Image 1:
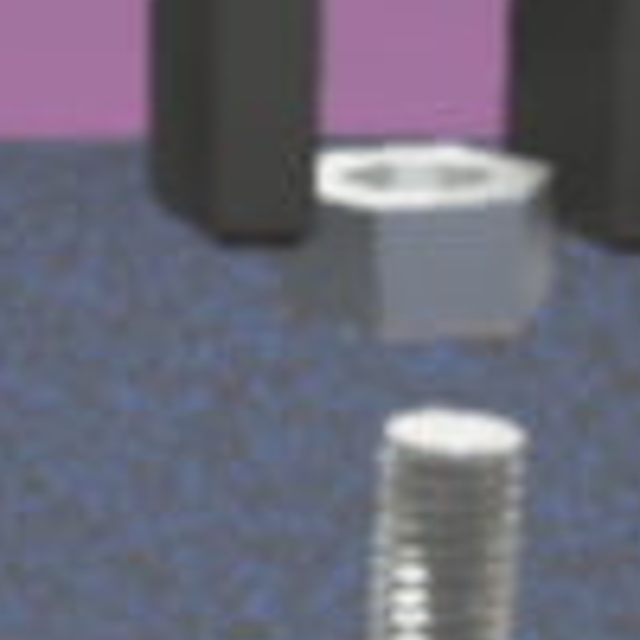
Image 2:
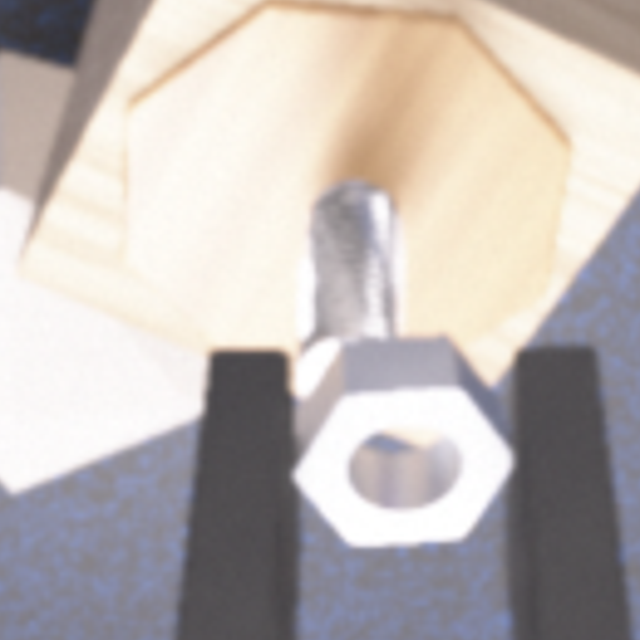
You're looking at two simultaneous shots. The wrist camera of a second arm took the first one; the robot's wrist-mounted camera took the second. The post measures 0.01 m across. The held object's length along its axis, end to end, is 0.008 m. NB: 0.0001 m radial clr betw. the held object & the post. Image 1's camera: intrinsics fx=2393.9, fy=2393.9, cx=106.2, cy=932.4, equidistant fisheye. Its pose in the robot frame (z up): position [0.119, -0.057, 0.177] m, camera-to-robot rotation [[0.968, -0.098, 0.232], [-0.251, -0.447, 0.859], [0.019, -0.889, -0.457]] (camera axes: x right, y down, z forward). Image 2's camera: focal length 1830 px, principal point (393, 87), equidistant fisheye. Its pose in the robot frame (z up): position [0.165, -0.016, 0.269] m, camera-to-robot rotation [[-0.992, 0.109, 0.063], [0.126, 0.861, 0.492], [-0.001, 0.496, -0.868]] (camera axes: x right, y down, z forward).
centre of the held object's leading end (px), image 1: (416, 302)
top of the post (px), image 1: (454, 431)
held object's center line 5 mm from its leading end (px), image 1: (415, 228)
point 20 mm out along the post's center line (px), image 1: (473, 143)
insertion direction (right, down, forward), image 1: [-0.02, 0.89, 0.46]
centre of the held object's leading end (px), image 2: (396, 408)
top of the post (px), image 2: (348, 378)
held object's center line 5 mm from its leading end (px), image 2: (401, 443)
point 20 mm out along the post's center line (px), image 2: (343, 524)
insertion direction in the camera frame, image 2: [0.00, -0.50, 0.87]
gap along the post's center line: 10.1 mm
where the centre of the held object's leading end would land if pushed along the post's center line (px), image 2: (396, 338)
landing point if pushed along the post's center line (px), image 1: (407, 449)
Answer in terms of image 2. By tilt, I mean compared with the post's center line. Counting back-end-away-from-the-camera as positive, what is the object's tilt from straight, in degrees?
-2.4 degrees
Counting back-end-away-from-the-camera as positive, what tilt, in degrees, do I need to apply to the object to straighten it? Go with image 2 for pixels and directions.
2.4 degrees
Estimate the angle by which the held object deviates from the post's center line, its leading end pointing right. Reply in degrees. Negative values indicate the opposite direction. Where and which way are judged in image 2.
-4.5
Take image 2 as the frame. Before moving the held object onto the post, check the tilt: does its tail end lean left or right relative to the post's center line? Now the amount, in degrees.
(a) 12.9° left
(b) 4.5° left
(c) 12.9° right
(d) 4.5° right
d
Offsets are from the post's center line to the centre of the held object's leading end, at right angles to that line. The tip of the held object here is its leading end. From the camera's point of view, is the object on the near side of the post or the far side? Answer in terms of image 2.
The near side.
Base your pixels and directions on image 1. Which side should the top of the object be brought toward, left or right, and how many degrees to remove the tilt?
Right, 3.8°
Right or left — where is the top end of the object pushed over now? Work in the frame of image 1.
It is pushed over to the left.
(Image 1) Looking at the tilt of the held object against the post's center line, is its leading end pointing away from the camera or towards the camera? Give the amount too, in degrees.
3.4° away
